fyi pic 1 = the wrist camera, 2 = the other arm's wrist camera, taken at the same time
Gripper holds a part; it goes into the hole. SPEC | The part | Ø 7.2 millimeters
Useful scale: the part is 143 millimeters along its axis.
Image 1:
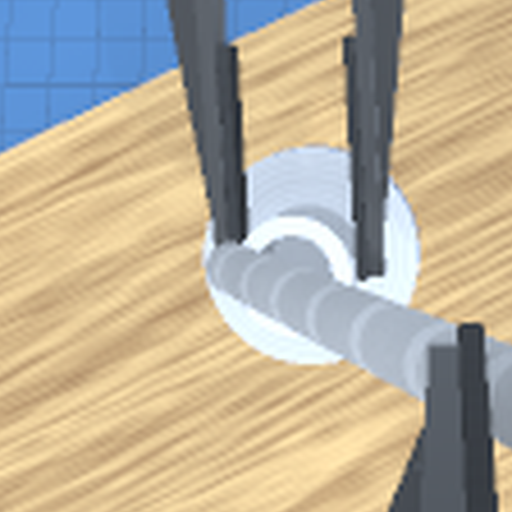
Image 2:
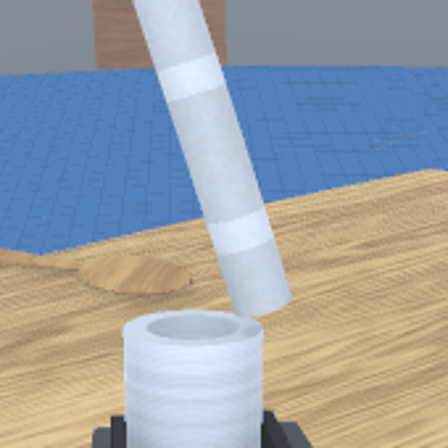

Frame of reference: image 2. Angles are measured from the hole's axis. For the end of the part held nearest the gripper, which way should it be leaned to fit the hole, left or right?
right
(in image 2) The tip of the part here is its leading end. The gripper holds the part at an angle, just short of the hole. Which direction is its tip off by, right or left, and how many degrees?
Right, 17 degrees
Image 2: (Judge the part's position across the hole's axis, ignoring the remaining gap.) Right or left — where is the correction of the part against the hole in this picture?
Left
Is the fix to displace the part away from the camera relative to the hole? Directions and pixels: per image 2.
Yes
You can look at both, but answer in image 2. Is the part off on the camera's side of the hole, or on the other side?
the camera's side
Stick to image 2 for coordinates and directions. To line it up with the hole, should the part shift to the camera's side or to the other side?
the other side
